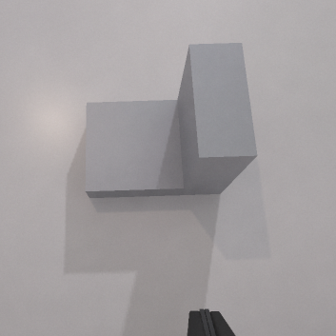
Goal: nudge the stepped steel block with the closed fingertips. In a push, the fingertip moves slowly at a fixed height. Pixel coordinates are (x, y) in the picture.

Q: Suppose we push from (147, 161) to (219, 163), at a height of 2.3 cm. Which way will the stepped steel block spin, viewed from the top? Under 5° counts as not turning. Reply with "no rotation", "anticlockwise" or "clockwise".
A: anticlockwise
